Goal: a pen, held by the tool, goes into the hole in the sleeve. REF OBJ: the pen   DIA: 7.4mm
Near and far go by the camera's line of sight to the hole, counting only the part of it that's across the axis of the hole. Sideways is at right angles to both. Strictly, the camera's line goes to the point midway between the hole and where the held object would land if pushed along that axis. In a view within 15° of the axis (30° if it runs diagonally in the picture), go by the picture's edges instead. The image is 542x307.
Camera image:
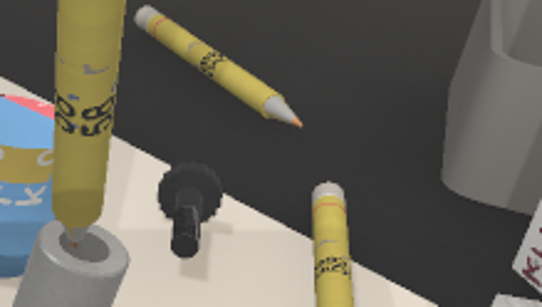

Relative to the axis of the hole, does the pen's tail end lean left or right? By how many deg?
Left, 7 degrees

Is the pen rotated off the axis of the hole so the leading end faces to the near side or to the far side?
Far side

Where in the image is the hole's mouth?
(84, 245)

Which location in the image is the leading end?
(74, 246)

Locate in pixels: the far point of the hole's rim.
(89, 232)

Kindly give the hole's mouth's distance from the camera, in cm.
19.7 cm

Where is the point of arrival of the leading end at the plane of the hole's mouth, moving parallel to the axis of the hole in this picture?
(73, 247)
